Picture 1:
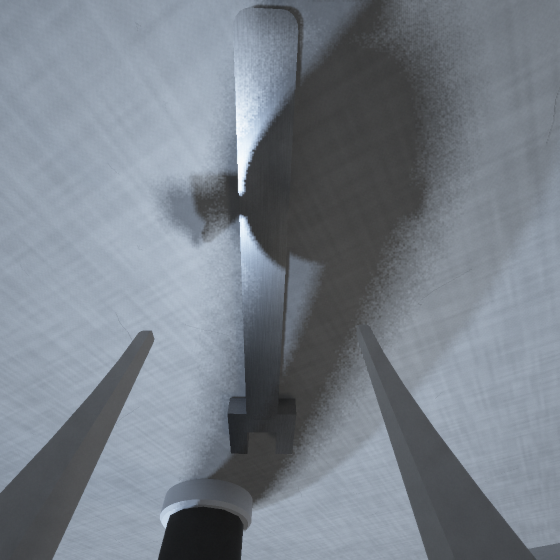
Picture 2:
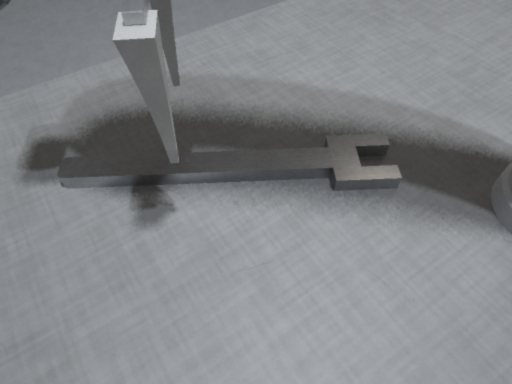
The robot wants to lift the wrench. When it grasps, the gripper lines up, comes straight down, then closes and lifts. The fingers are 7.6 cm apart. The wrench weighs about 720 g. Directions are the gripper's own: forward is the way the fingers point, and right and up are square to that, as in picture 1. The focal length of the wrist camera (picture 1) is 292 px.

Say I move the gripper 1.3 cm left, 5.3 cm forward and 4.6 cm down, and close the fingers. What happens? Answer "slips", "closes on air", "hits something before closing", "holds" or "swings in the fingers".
holds
